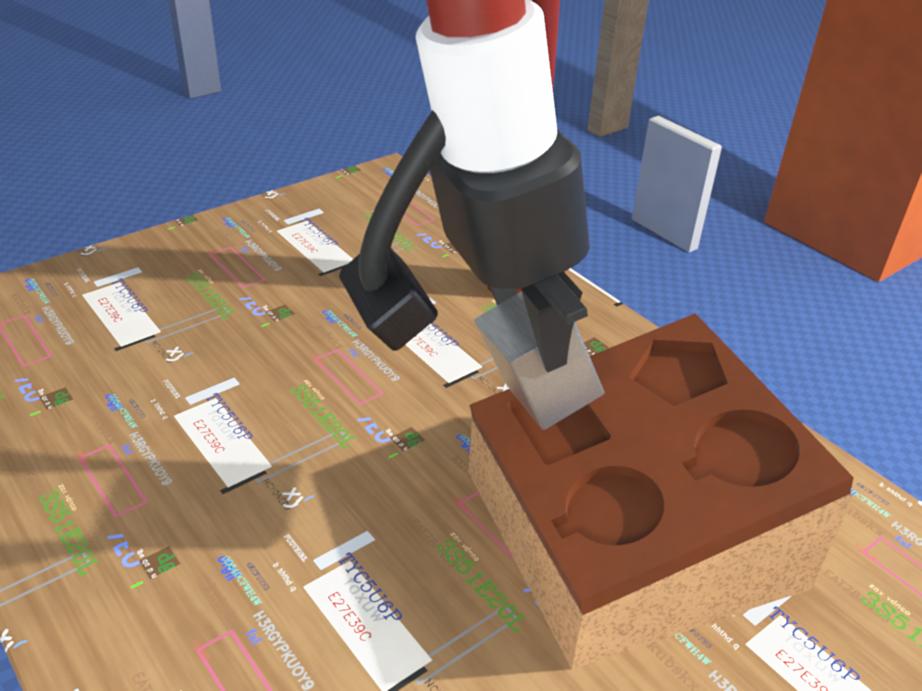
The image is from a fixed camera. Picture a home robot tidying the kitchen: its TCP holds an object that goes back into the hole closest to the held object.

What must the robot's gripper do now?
Swing the object's back end 13° right and 7° toward the camera, pivoting on its leading end. Then slide it straight in.
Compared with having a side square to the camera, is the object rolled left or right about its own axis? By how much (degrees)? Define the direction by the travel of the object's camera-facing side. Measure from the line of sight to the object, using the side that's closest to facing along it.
10° right
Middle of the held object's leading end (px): (553, 388)
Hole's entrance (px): (557, 419)
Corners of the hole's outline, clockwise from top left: (506, 401), (568, 376), (612, 438), (545, 466)
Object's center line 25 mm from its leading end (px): (538, 356)
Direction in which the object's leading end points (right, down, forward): [0.39, 0.74, 0.54]
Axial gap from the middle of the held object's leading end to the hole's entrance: 27 mm
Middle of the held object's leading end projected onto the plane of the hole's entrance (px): (557, 418)
